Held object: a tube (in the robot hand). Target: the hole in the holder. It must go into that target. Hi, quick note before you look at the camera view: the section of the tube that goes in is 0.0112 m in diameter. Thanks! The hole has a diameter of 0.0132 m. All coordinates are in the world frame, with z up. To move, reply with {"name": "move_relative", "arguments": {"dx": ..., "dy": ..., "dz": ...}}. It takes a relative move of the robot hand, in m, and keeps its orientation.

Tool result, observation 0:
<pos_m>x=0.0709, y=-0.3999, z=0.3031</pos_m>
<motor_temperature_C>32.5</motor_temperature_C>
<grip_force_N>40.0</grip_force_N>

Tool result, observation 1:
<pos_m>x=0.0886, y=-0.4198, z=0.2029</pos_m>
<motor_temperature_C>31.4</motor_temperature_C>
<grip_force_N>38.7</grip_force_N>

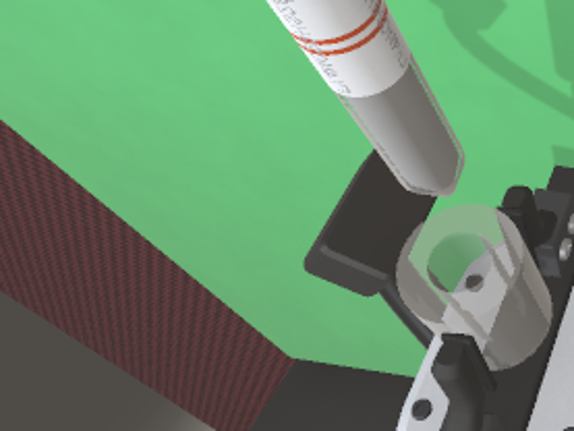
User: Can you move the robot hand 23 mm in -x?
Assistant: {"name": "move_relative", "arguments": {"dx": -0.0230, "dy": 0.0000, "dz": 0.0000}}
